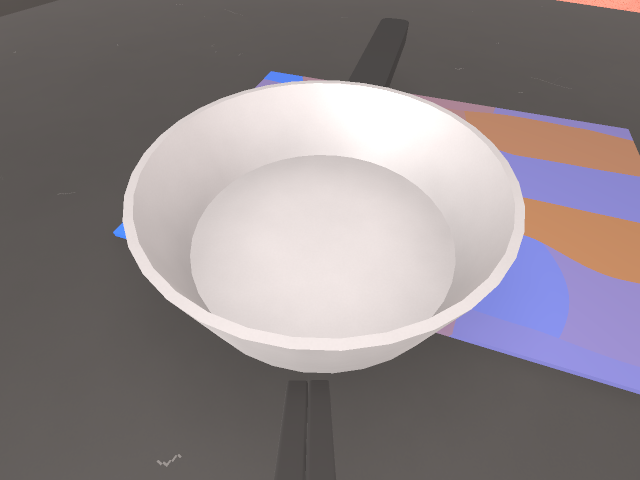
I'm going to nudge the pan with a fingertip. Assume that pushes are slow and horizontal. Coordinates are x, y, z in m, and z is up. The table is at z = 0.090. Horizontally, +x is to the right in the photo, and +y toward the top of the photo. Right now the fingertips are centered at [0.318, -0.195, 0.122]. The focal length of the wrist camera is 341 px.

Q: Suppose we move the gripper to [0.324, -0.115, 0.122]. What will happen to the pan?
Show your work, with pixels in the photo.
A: The push goes from [308, 408] to [325, 209].
In the photo, it goes mostly up.
The center of mass is at [327, 205]. Projected to the push's height, it's at [328, 181].
The push's line passes through the center of mass.
Pushing up, through the center of mass, slides it with almost no turn.
Answer: It slides along with almost no turn.

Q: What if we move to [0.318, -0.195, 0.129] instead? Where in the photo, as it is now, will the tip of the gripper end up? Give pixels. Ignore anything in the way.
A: [308, 400]

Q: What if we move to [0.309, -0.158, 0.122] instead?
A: [284, 295]
